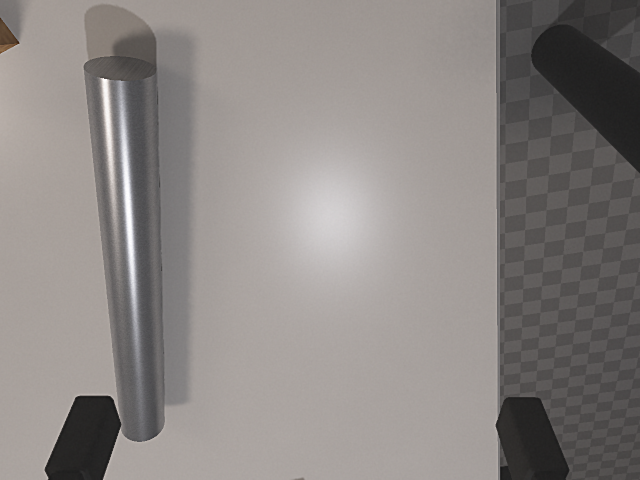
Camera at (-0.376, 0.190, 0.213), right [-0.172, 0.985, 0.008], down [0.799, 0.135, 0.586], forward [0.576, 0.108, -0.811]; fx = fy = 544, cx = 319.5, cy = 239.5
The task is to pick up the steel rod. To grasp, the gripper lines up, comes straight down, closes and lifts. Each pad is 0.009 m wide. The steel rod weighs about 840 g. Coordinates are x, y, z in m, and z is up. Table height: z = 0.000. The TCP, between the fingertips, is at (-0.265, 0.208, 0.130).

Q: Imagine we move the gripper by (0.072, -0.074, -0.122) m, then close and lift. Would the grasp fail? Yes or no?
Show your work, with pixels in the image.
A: Open fingertips: (40, 276) and (232, 278)
Their height above the table: 0.008 m
Way in: clear.
The fingers overlap it by 0.018 m from their tips.
Width at the pads: 0.026 m
Once gripped, the pads press on it about 5° from head-on.
Weight: about 840 g
Center of mass: (134, 287), 0.002 m horizontally from the middle of where it's gripped
The pads can hold that.
Answer: No

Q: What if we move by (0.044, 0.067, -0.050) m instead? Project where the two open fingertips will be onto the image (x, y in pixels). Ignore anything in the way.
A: (345, 388) and (589, 389)

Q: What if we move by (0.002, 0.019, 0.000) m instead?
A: (194, 422) and (566, 423)
